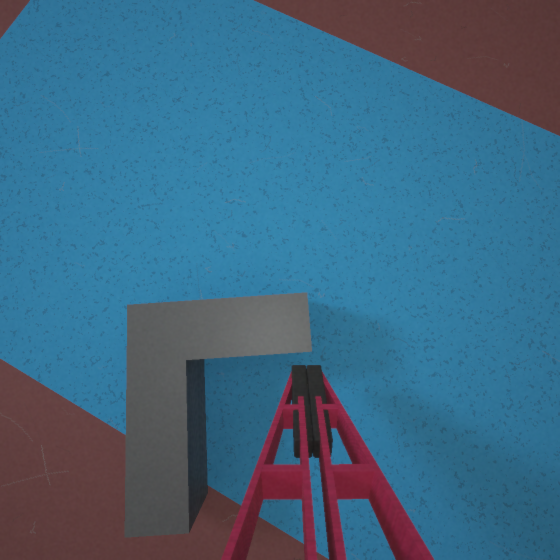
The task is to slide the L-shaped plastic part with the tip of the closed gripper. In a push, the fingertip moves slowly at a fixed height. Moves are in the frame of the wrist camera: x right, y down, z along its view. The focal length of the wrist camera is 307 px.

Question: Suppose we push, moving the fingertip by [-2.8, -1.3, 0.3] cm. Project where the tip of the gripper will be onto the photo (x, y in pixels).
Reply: [247, 344]

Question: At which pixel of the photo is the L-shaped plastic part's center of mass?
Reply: [200, 374]

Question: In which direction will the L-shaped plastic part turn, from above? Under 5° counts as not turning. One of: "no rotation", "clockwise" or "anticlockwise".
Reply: anticlockwise
